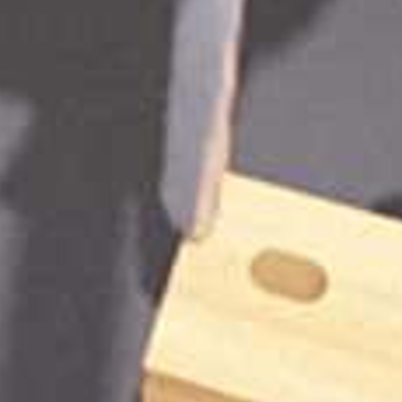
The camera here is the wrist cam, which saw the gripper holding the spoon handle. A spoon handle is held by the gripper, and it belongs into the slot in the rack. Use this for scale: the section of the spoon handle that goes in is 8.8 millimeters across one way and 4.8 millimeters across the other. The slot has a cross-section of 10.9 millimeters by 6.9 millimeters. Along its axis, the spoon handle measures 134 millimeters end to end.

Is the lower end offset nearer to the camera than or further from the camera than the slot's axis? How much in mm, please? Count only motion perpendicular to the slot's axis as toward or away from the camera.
Further, 3 mm
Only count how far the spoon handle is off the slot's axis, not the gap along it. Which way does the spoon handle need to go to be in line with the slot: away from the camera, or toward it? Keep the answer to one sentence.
It needs to go toward the camera.
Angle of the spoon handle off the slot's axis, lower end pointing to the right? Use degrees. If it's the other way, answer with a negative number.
-0.5
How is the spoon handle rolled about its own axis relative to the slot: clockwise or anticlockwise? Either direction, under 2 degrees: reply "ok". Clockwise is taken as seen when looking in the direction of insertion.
Clockwise
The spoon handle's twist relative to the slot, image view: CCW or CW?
CW
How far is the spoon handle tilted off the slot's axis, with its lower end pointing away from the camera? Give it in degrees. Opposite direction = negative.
-11.4
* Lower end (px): (188, 224)
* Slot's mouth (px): (288, 275)
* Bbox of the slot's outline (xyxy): [248, 247, 328, 304]
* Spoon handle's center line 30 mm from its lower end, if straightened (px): (197, 81)
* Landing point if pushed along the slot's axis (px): (187, 240)
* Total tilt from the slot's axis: 11.4 degrees
